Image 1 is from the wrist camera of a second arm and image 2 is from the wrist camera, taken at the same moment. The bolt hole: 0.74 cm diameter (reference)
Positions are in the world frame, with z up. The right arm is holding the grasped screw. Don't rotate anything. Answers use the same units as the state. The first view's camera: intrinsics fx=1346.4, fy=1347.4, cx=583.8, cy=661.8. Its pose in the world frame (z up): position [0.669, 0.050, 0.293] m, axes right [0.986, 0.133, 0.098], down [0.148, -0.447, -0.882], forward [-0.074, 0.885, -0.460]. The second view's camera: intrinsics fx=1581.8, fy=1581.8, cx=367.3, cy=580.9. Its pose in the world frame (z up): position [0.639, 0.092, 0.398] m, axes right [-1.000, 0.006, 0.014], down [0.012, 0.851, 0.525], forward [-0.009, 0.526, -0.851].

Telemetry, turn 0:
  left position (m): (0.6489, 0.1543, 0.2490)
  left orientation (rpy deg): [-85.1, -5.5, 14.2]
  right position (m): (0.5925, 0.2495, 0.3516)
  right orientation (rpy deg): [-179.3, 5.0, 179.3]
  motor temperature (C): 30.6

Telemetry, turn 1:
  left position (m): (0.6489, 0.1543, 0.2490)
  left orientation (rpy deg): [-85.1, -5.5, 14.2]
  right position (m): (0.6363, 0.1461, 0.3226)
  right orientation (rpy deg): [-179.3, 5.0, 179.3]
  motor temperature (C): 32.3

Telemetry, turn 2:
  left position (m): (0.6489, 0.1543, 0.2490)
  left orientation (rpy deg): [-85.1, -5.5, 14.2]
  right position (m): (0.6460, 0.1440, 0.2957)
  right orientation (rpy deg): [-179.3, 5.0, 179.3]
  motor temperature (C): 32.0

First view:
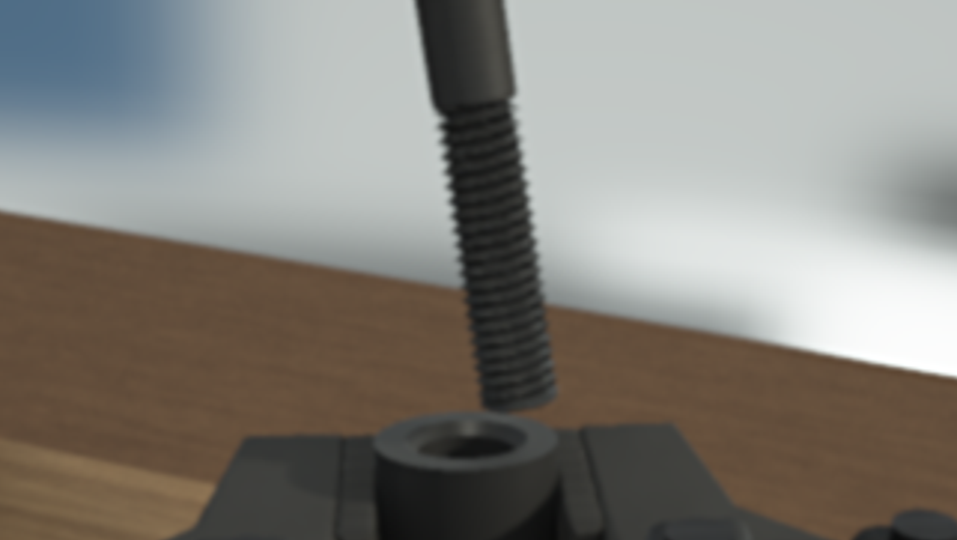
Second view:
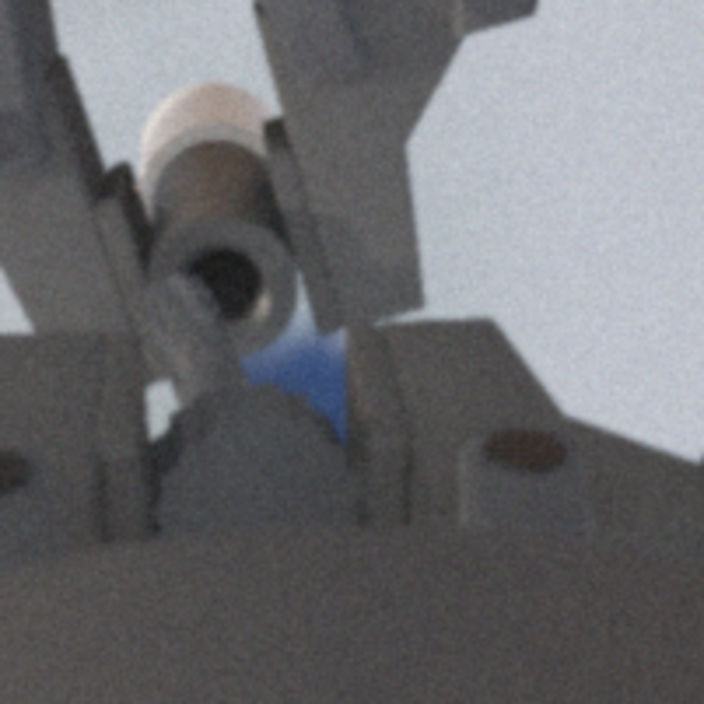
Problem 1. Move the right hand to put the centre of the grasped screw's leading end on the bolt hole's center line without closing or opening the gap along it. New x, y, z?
(0.6419, 0.1441, 0.2953)
